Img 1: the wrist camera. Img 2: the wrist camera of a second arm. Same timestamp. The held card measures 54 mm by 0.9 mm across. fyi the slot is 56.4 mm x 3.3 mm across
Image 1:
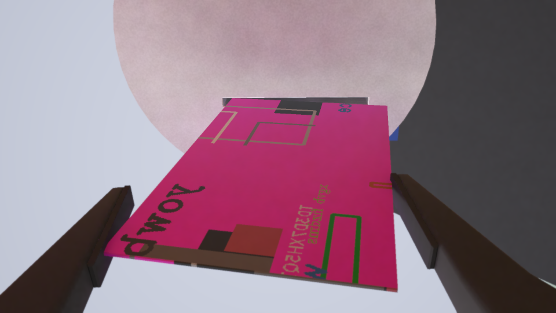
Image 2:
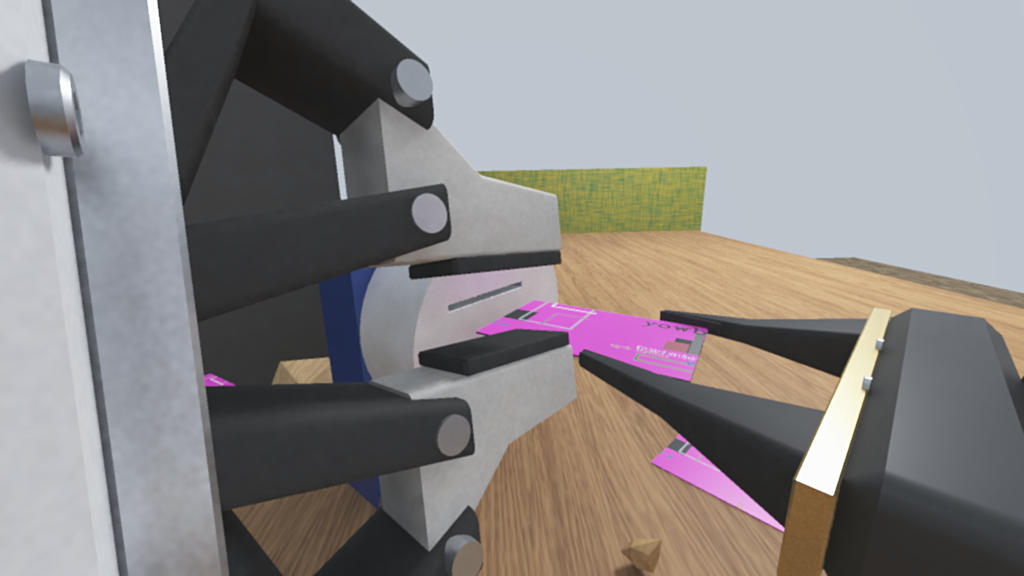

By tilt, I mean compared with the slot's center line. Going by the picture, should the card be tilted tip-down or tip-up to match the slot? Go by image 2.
tip-up

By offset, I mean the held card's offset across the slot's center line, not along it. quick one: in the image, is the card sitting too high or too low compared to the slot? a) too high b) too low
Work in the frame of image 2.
b

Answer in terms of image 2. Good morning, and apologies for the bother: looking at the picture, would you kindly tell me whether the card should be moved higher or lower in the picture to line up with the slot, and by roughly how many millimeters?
Higher, by 7.3 mm

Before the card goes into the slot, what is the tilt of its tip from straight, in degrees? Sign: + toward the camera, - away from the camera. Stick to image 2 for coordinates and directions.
+8°

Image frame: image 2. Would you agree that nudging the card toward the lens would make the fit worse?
Yes

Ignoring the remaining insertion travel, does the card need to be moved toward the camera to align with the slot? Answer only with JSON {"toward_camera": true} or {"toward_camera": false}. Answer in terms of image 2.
{"toward_camera": false}
